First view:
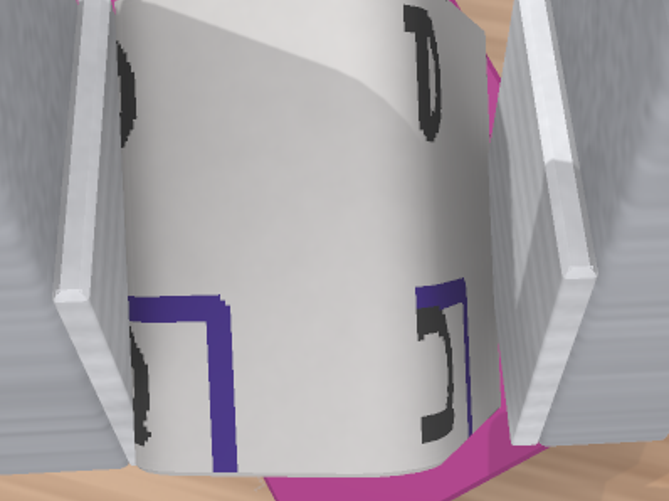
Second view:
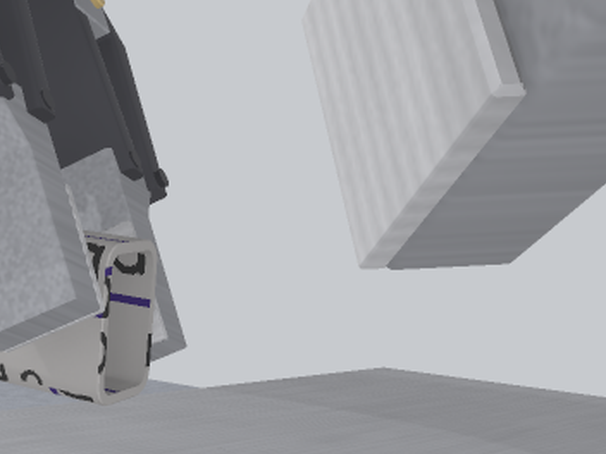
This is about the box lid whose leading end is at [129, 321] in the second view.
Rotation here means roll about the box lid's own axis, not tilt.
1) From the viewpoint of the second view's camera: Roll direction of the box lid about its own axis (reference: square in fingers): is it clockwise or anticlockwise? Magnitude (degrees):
17.4° anticlockwise
